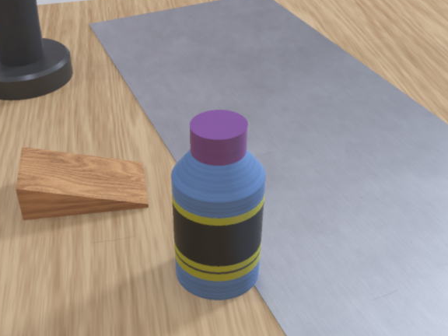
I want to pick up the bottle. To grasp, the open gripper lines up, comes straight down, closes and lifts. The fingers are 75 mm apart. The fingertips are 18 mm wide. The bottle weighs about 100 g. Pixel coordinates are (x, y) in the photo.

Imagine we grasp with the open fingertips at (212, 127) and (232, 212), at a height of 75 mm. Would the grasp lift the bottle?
Yes.
